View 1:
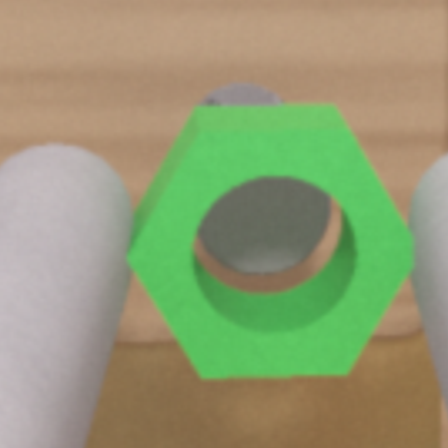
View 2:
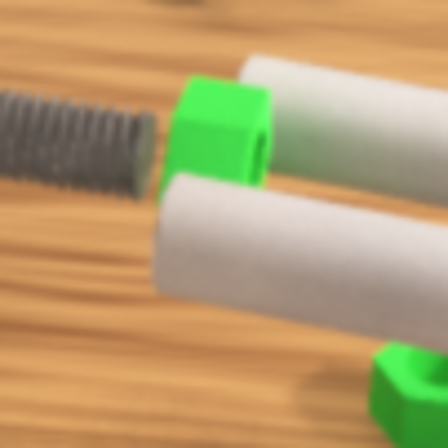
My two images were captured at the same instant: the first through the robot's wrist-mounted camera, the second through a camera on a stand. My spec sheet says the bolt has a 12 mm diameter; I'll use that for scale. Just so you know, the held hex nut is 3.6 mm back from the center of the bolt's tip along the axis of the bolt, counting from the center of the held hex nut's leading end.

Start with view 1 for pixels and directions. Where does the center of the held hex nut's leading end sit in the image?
[264, 221]

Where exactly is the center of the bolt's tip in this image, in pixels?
[262, 210]

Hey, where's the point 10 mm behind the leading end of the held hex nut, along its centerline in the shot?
[274, 254]

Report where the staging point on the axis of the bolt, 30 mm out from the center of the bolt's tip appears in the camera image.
[294, 318]

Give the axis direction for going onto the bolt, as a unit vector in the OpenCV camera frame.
[-0.07, -0.21, 0.97]

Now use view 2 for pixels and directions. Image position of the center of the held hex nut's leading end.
[175, 162]

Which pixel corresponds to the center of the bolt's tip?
[148, 157]

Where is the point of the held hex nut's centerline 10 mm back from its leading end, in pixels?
[253, 175]

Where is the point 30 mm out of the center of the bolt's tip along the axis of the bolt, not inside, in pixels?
[382, 195]

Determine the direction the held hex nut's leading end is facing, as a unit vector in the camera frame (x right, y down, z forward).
[-0.98, -0.16, 0.12]

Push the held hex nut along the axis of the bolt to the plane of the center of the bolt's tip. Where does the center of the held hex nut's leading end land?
[148, 158]

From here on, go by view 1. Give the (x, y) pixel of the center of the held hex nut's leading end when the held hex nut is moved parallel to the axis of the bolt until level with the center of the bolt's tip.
[261, 210]

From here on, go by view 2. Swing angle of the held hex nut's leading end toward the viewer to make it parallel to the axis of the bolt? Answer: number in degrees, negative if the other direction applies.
-0.4

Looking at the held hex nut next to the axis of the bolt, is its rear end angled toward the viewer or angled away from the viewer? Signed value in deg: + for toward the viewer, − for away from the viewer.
-0.4
